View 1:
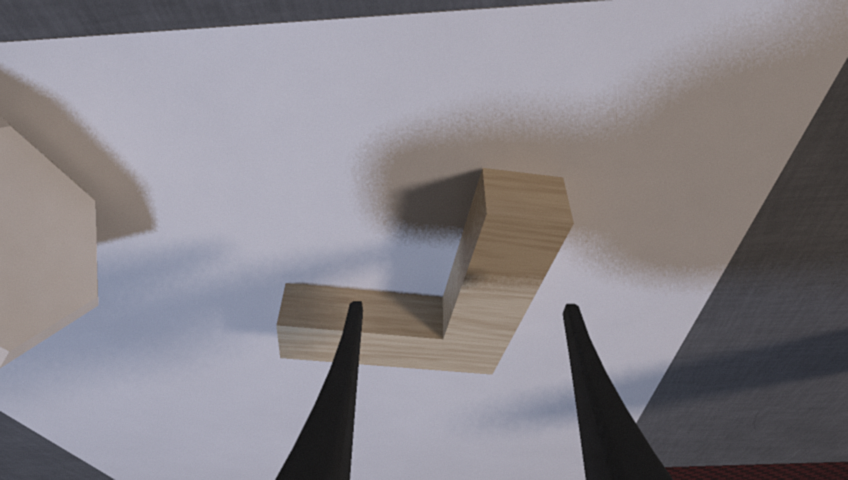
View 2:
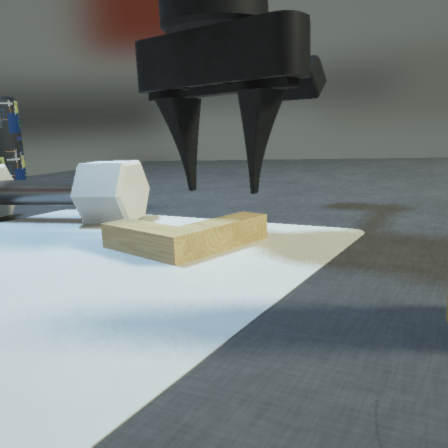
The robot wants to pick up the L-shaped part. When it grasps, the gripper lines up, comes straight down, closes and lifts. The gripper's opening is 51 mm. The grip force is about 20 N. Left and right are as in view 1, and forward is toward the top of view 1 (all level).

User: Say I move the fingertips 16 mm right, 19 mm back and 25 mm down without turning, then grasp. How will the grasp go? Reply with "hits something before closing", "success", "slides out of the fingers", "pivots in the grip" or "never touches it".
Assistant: success

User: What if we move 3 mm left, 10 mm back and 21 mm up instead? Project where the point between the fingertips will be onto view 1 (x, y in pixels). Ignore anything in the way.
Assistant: (453, 404)

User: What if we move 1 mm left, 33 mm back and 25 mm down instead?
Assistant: (450, 297)

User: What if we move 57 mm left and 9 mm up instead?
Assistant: (229, 338)

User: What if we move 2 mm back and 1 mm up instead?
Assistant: (463, 313)

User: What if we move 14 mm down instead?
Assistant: (461, 264)

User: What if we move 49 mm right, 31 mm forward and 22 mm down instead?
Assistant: (677, 157)
